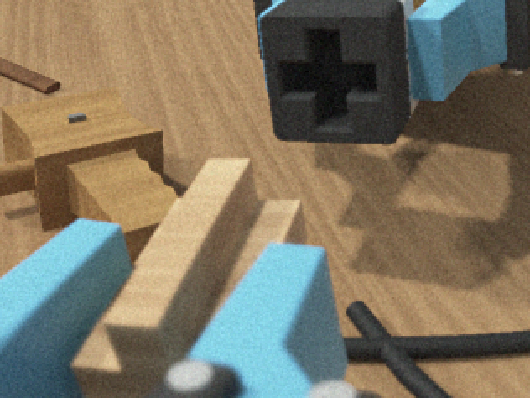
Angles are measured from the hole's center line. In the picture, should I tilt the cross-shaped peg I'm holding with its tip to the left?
No
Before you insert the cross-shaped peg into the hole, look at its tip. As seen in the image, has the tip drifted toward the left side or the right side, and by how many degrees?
The left side, 6 degrees
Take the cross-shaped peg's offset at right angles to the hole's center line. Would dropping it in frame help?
No
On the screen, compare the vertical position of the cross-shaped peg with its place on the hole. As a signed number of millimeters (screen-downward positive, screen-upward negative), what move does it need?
-5.4 mm
